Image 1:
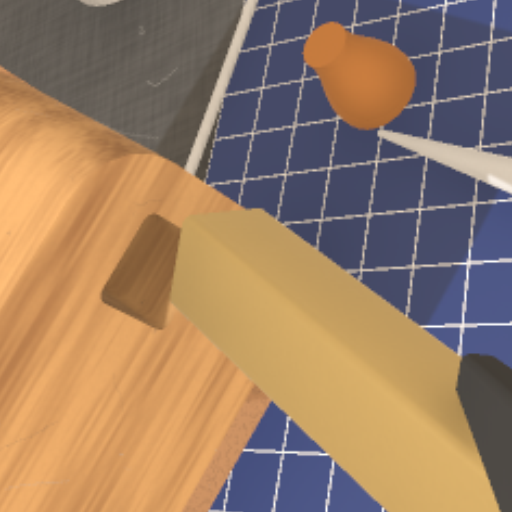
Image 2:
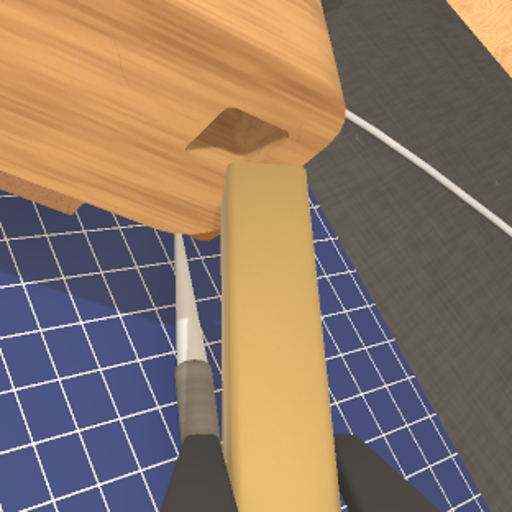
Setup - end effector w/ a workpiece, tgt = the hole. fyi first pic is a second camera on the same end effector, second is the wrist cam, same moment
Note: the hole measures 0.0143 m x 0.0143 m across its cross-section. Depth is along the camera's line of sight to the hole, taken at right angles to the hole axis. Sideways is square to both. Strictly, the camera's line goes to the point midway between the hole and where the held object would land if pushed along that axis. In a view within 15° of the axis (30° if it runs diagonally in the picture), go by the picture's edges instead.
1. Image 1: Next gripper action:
Swing the workpiece's rear end 6° up in the image, pivoting on its tip. Twist it 31° clockwise, as seen from its rear end. Shift the workpiece 6.6 mm down in the image and 1.7 mm towards the camera. Then push it straight in.
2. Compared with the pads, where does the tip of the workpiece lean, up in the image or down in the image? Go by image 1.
up
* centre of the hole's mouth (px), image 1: (157, 272)
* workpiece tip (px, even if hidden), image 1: (215, 254)
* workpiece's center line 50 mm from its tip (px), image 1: (458, 460)
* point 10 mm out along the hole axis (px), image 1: (197, 299)
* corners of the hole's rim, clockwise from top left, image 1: (149, 209), (213, 247), (164, 332), (96, 299)
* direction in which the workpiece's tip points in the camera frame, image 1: [-0.53, -0.32, 0.78]
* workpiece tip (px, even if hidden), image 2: (261, 188)
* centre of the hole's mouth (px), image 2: (236, 142)
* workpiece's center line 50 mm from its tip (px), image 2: (275, 445)
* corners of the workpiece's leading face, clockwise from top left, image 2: (230, 161), (303, 166), (291, 213), (223, 208)
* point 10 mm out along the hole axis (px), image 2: (241, 185)
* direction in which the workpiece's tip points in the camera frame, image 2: [0.09, -0.71, 0.70]
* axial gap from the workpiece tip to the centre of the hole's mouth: 6.5 mm
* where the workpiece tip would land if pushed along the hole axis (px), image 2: (258, 160)
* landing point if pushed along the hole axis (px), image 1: (189, 238)
